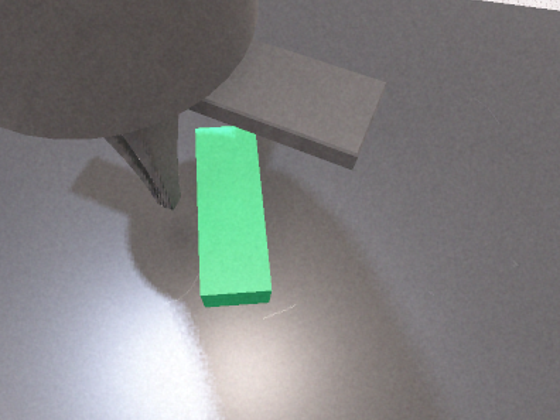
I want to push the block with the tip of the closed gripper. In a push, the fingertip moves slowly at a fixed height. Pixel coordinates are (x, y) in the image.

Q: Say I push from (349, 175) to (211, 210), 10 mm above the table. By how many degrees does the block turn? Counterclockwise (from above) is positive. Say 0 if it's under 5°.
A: 26
